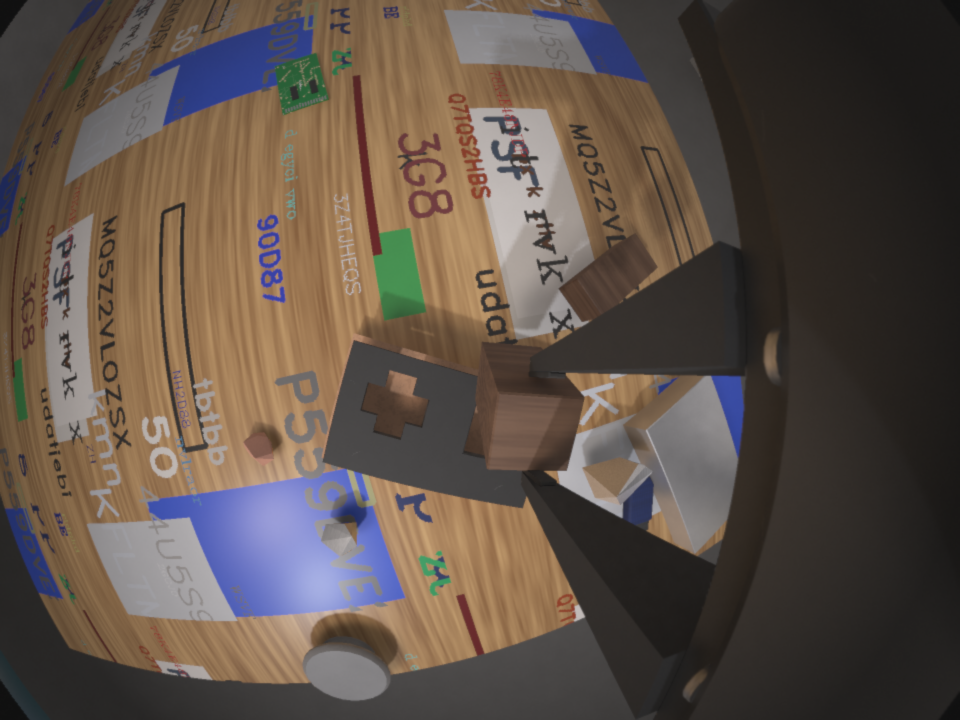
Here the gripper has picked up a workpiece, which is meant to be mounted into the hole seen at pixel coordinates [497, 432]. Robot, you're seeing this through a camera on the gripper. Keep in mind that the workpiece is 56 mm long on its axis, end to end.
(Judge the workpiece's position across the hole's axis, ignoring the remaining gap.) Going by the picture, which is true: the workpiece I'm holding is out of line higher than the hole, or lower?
higher
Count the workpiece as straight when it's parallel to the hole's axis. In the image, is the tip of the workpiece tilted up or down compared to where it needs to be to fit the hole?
up
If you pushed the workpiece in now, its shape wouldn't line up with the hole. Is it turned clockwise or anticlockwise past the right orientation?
It's turned anticlockwise past it.
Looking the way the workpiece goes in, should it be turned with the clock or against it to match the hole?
With it
